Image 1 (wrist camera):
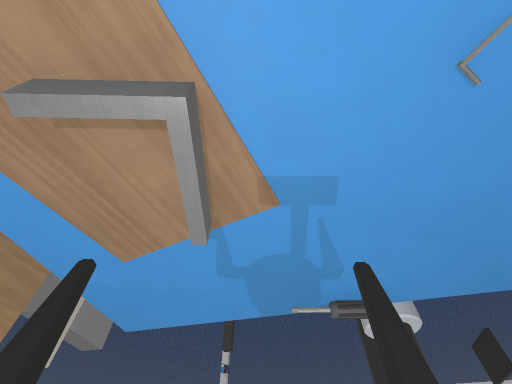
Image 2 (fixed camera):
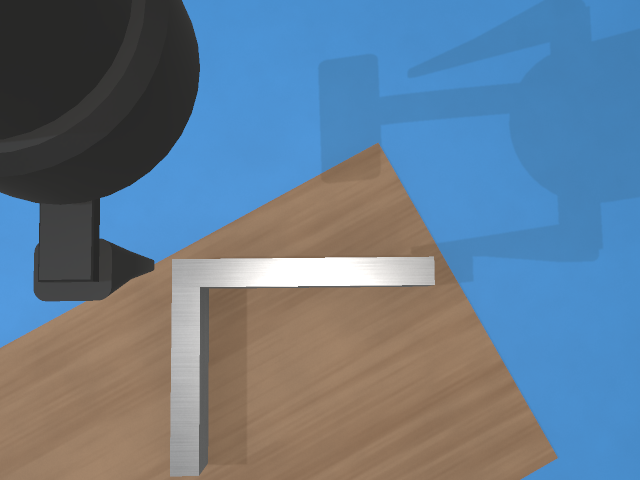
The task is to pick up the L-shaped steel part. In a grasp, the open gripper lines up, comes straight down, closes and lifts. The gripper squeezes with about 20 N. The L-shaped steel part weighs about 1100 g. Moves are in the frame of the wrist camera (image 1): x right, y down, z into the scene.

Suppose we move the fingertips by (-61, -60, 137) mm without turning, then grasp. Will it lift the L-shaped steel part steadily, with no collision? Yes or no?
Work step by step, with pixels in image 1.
Open fingertips: (122, 151) and (226, 153)
Their height above the table: 10 mm
Way in: clear.
The fingers overlap it by 23 mm from their tips.
Width at the pads: 16 mm
Once gripped, the pads press on it head-on.
Weight: about 1100 g
Center of mass: (158, 147), 27 mm horizontally from the middle of where it's gripped
The pads can hold that.
Answer: Yes

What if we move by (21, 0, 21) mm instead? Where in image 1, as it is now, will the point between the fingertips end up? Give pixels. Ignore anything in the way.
(278, 250)

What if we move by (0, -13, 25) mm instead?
(231, 219)

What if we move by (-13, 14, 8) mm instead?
(194, 295)
